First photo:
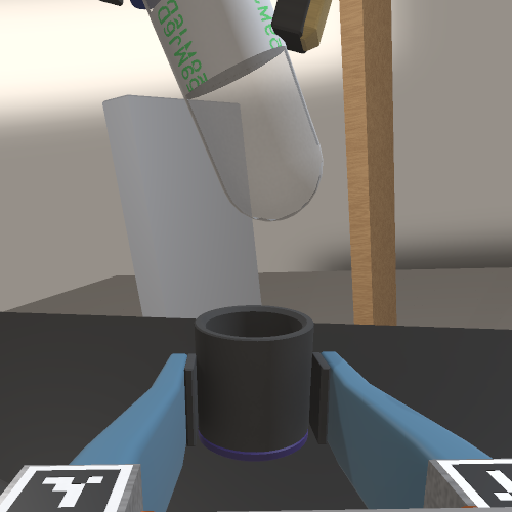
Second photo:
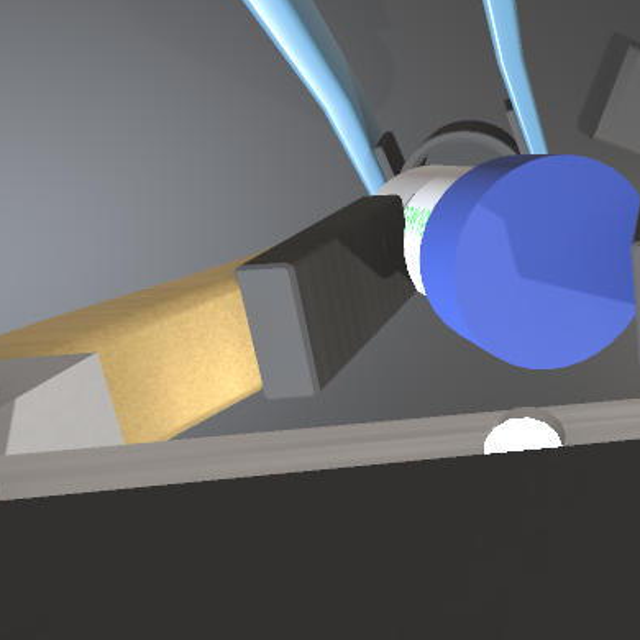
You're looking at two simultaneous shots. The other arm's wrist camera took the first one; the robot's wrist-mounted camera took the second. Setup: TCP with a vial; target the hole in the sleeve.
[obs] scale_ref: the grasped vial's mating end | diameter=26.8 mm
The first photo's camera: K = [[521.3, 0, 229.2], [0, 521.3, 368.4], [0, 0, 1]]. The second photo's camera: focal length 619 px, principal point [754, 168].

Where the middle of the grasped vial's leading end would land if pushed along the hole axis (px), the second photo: [430, 196]
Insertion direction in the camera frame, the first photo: [0.01, 0.93, 0.38]
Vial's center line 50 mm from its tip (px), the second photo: [502, 243]
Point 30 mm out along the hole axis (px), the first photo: [254, 212]
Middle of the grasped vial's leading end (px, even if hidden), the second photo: [416, 220]
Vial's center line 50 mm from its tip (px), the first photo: [210, 12]
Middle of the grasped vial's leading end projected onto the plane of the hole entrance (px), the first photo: [285, 321]
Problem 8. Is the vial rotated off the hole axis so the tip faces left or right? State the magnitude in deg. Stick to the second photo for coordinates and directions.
Left, 23°
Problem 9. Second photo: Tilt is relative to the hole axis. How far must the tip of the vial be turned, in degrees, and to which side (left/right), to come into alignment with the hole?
23 degrees, right
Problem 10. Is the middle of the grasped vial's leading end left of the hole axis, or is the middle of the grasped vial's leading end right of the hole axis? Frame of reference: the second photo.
Left
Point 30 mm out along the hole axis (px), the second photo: [459, 215]
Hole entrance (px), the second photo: [466, 191]
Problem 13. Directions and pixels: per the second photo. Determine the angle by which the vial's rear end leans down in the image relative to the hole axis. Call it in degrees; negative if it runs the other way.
-6
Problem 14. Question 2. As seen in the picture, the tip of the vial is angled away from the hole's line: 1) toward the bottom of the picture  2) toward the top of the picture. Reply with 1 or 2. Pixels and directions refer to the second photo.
1
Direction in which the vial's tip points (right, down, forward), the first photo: [0.40, 0.85, 0.35]
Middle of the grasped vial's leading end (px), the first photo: [289, 216]
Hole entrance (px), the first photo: [253, 320]
